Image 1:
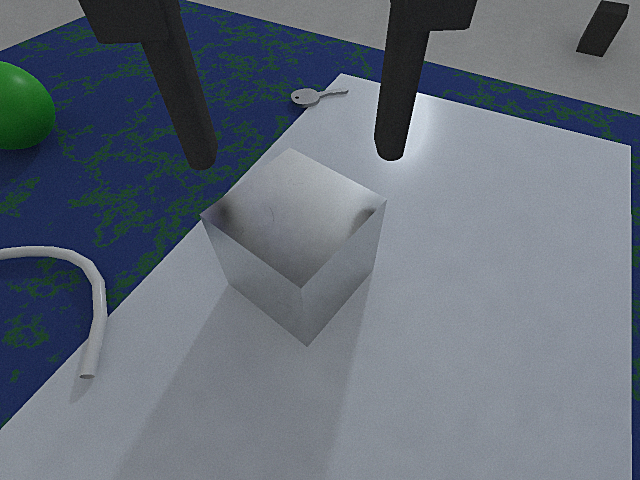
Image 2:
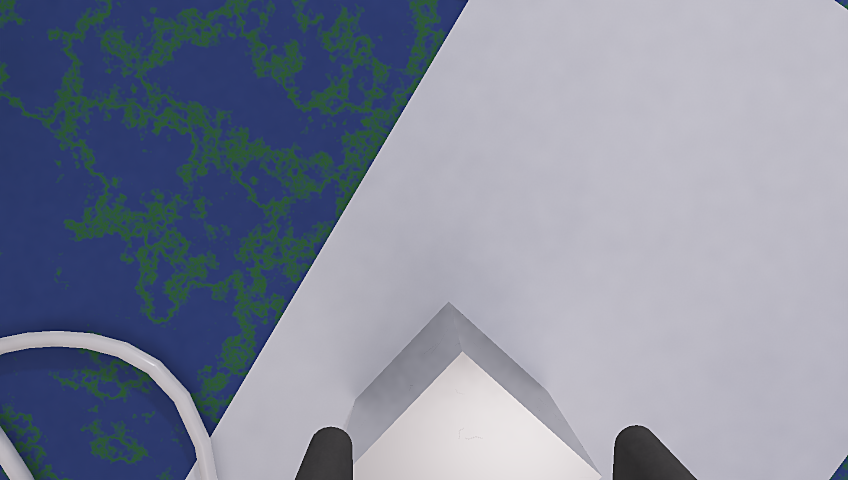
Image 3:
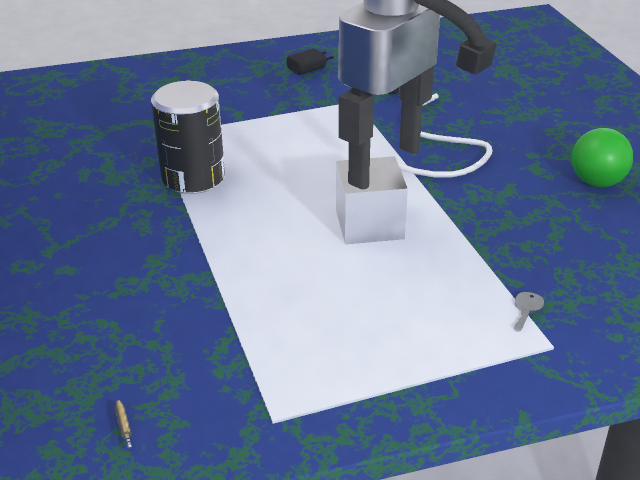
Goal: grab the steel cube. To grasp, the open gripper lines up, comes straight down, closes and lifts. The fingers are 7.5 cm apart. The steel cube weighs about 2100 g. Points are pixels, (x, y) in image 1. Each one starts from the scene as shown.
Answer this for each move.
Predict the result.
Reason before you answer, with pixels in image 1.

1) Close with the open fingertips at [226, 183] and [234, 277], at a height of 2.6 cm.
Way in: a finger hits the steel cube at [240, 241].
Answer: A finger hits the steel cube on the way in.

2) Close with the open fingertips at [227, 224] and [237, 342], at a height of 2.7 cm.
Way in: clear.
The fingers overlap it by 3.7 cm from their tips.
They meet a corner or a slope.
That's too steep for friction to hold.
Answer: It slips out as the fingers close.
